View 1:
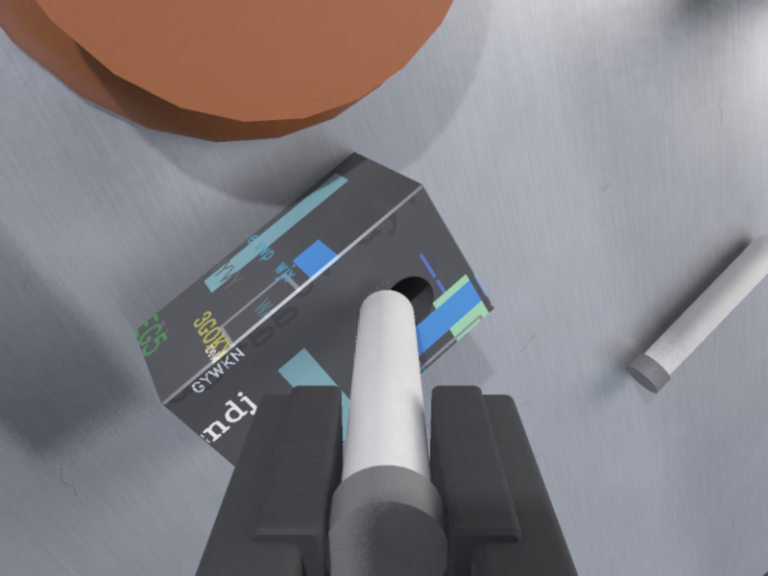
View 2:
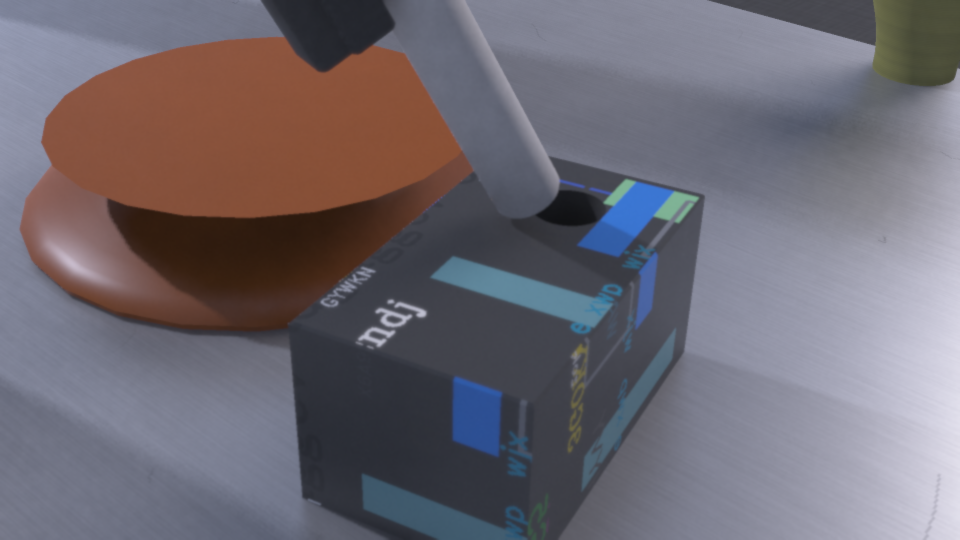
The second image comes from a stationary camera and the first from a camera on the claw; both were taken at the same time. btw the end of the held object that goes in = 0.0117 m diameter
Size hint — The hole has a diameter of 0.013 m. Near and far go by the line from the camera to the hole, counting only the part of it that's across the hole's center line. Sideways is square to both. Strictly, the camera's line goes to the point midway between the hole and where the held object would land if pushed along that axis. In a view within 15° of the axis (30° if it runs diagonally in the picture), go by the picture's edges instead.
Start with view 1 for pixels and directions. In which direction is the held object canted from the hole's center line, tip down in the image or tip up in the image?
Up
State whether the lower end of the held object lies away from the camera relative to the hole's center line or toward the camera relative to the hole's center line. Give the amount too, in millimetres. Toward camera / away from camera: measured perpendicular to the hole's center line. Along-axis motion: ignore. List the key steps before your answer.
View 1: tip at (386, 314), hole at (408, 303)
View 2: tip at (529, 196), hole at (568, 207)
Let g be the gap along the axis, d the offset away from view 1's camera, and s the offset downward in view 1
s ≈ 5.0 mm
In view 1 it looks -2.3 mm out along the axis: 0.62 g + 0.78 d - 0.02 s = -2.3
In view 2 it looks 1.5 mm out along the axis: 0.88 g - 0.09 d - 0.47 s = 1.5
Solving: g = 3.8 mm, d = -5.8 mm
So: 5.8 mm toward
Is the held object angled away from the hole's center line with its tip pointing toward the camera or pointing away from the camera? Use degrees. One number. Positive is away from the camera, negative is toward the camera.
23
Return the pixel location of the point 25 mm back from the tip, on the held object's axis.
(386, 365)
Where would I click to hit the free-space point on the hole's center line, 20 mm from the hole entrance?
(457, 341)
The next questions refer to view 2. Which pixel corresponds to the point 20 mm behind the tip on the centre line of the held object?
(478, 105)
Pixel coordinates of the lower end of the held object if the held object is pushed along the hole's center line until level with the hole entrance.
(528, 216)
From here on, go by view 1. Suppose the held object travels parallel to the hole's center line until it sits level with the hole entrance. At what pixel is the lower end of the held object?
(378, 307)
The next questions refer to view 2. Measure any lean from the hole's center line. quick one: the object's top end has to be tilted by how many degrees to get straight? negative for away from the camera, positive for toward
-12°
